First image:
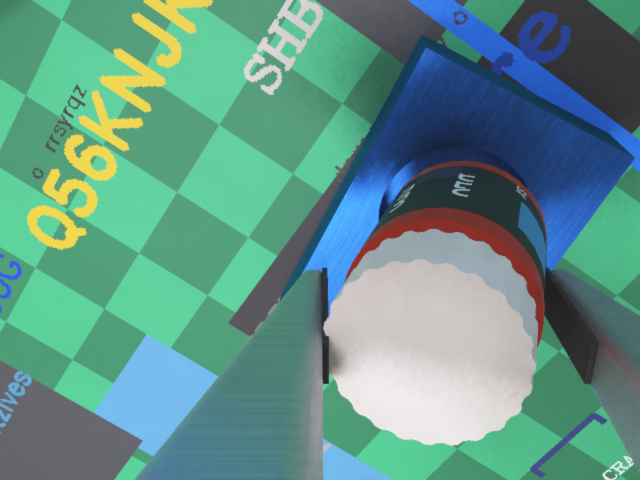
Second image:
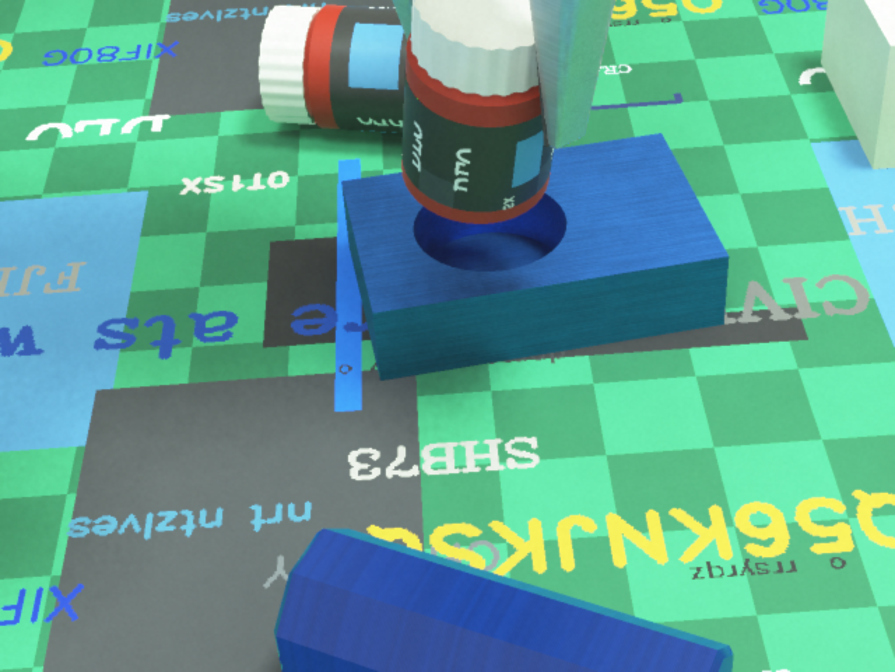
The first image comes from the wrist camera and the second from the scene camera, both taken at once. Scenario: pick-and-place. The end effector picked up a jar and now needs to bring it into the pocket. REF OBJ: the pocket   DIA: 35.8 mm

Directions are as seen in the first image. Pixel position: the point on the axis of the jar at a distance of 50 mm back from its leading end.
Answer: [424, 355]
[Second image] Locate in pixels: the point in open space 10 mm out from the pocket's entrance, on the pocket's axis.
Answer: [488, 189]
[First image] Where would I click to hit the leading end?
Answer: [464, 233]
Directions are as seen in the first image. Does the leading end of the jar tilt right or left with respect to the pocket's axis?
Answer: Right
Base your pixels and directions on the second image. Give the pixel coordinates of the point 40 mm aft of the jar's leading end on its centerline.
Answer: [487, 38]
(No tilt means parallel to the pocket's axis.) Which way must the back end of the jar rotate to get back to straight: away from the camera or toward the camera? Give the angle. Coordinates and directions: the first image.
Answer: Away from the camera, 5.5°
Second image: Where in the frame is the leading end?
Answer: [475, 175]
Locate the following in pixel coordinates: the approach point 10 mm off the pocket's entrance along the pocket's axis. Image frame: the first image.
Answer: [458, 237]
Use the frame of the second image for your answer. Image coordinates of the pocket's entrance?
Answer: [489, 224]
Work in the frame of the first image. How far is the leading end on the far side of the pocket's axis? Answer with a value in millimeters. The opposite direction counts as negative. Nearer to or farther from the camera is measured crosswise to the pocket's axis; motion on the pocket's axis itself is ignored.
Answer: -2.8
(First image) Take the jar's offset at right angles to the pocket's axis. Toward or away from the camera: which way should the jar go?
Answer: Away from the camera
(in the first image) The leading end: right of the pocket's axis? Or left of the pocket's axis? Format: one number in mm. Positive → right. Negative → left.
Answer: +1.5
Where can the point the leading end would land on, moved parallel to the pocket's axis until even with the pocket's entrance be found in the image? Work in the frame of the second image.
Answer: [477, 228]
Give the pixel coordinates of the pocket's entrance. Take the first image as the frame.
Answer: [454, 220]
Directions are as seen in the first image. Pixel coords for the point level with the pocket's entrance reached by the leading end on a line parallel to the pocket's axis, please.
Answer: [458, 208]
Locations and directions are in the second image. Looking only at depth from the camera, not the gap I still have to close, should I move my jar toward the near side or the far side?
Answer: Toward the far side.
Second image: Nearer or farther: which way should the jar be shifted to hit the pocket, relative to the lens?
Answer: Farther
